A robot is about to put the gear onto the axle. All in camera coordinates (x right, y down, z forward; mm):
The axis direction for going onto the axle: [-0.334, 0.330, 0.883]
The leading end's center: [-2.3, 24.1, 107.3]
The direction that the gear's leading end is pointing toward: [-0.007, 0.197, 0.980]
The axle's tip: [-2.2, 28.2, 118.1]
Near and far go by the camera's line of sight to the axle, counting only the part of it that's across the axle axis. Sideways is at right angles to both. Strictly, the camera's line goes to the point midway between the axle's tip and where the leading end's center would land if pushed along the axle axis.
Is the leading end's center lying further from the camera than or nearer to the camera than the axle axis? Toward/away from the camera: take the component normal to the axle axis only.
Nearer
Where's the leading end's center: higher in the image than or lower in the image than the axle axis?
Higher
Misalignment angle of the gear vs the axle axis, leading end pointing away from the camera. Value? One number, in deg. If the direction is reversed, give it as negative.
21
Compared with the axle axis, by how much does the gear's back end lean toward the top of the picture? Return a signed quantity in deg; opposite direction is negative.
-1
